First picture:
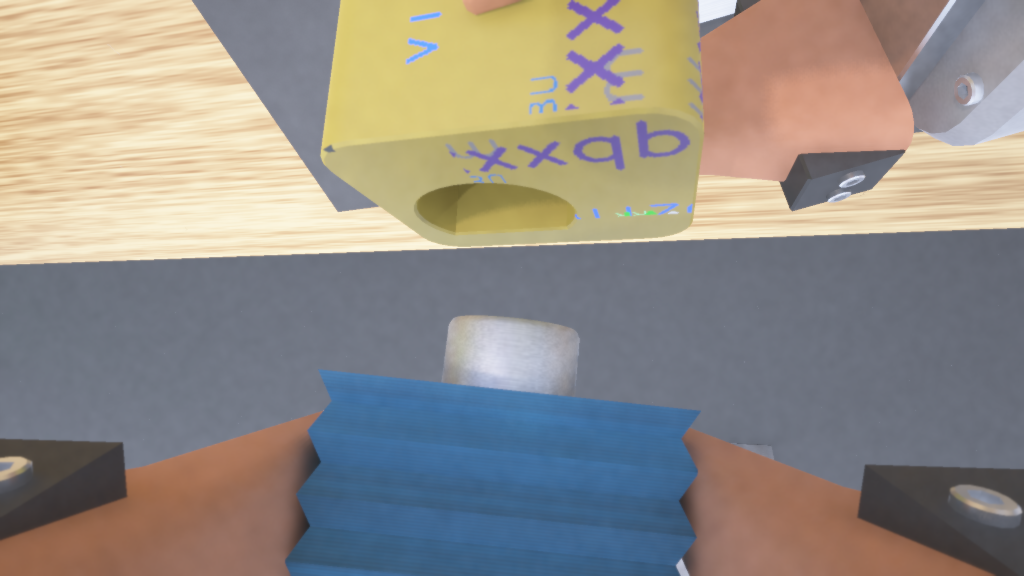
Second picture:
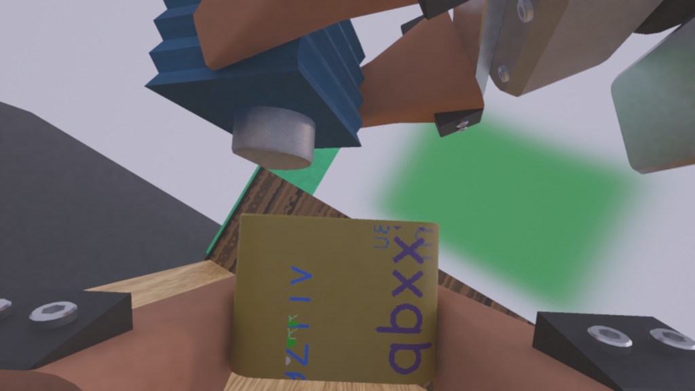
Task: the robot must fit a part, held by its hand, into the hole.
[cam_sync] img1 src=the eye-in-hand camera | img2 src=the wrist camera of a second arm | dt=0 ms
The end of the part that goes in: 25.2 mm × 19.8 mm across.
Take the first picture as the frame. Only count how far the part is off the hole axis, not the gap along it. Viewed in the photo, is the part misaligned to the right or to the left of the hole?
Right
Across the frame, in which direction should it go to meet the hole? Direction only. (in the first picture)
left
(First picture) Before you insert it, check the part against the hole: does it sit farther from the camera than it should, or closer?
Farther
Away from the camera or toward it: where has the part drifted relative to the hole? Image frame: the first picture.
Away from it
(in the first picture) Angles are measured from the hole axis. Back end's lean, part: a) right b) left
b
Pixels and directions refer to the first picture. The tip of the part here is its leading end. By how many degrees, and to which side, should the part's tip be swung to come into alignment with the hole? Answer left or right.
4 degrees, left
